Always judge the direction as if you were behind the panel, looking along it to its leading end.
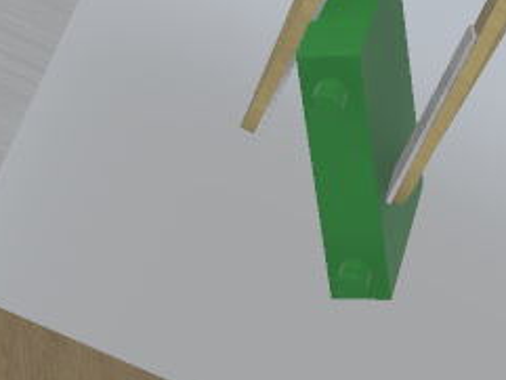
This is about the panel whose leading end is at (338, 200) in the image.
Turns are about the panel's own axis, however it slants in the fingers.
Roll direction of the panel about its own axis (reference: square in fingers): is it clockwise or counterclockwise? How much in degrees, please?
Clockwise, 32 deg

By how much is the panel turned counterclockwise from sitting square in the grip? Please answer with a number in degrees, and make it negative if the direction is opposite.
-32
